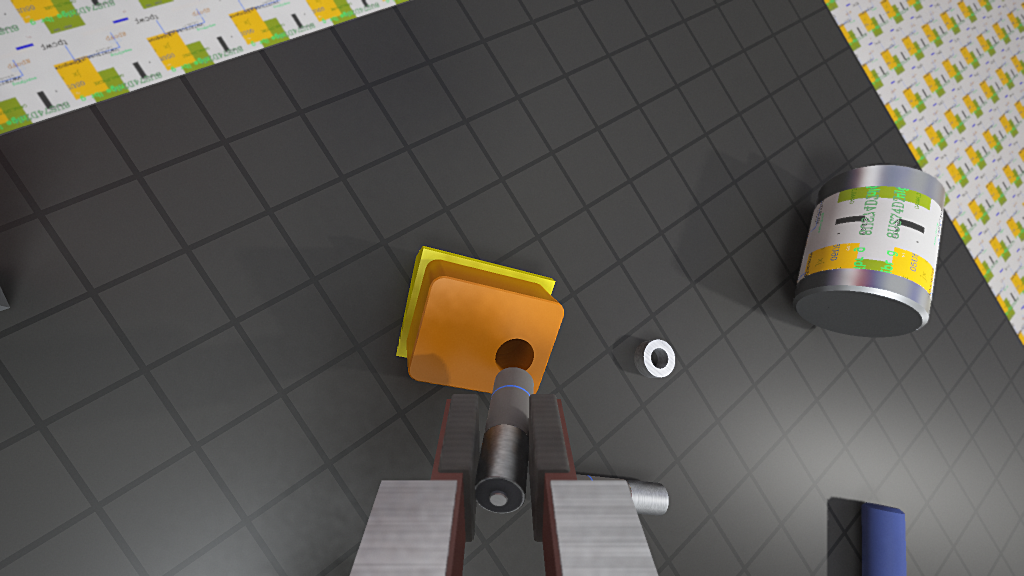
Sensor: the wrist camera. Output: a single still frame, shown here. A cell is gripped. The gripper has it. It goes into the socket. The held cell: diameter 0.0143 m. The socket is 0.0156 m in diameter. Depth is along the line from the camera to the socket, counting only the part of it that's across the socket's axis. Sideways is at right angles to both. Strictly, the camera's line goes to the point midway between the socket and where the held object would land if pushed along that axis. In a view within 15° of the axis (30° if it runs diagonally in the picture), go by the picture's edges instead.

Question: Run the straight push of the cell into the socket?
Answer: Not yet. Swing the cell's rear end 20.2 degrees right, pivoting on its tip. Shift the cell 5 mm right and 2 mm toward the camera. Then guide it straight in.
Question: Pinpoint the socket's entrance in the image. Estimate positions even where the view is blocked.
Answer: (514, 357)
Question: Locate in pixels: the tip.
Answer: (514, 382)
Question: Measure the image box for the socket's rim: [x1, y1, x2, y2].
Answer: [495, 338, 534, 375]
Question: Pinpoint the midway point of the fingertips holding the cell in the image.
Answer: (503, 426)
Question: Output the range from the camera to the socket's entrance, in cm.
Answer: 18.3 cm
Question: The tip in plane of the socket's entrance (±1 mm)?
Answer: No
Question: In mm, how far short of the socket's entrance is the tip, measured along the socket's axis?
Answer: 13 mm
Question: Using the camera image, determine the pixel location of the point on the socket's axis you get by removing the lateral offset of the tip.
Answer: (523, 372)
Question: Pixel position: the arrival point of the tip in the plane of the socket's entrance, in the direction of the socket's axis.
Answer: (506, 366)
